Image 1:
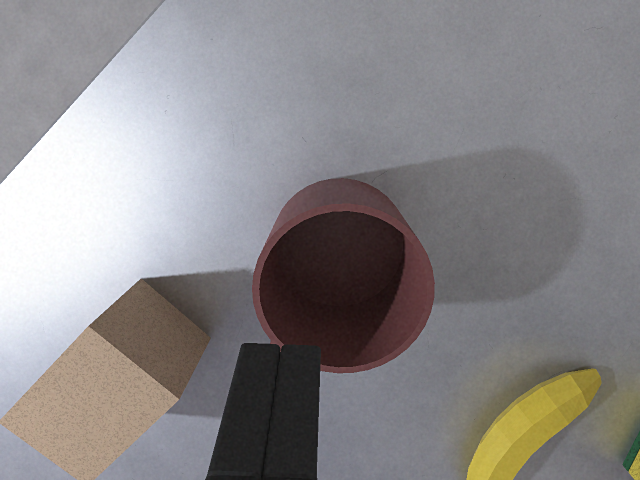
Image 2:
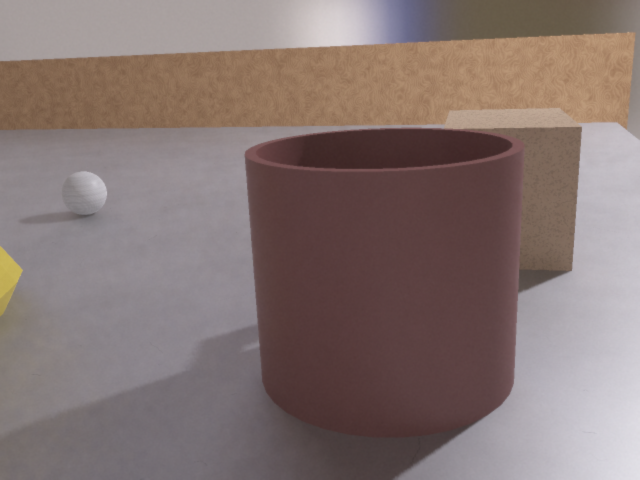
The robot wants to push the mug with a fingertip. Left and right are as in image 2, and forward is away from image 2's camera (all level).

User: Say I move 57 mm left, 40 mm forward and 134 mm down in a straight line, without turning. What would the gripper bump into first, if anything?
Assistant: The mug
